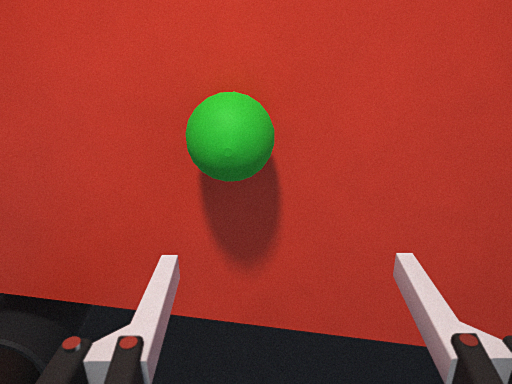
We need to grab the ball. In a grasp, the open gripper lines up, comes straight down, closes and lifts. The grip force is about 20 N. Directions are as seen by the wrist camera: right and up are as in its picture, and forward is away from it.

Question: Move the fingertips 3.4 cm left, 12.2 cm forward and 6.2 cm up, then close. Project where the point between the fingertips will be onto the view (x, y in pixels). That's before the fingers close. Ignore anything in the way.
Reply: (220, 138)

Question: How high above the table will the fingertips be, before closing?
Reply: 3.7 cm

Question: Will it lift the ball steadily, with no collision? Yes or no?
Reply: Yes
